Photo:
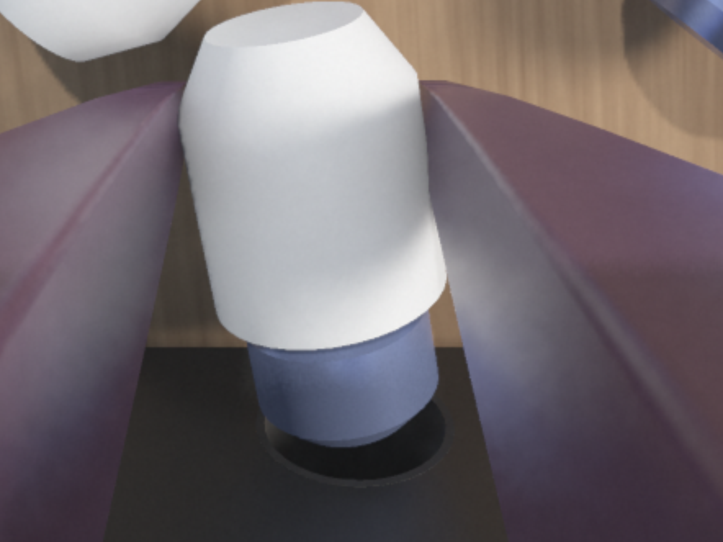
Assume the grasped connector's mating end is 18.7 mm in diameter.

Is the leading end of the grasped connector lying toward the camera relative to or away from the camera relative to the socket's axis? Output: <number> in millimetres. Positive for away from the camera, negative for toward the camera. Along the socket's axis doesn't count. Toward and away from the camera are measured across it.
-2
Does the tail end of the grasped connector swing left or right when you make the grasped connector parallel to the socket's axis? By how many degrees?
9° right
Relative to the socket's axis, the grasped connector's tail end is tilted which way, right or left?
Left
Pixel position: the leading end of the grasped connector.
(351, 407)
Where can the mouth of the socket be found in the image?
(354, 422)
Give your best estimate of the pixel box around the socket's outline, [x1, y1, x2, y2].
[265, 372, 445, 480]
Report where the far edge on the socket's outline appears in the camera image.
(354, 372)
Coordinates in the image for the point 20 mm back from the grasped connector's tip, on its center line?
(320, 231)
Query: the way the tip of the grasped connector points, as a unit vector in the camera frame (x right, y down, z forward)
[0.17, 0.96, 0.24]
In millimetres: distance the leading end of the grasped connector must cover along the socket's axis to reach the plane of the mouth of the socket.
3 mm
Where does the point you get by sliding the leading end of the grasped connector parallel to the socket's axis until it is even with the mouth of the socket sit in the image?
(351, 434)
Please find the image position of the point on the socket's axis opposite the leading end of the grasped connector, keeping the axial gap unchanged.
(354, 395)
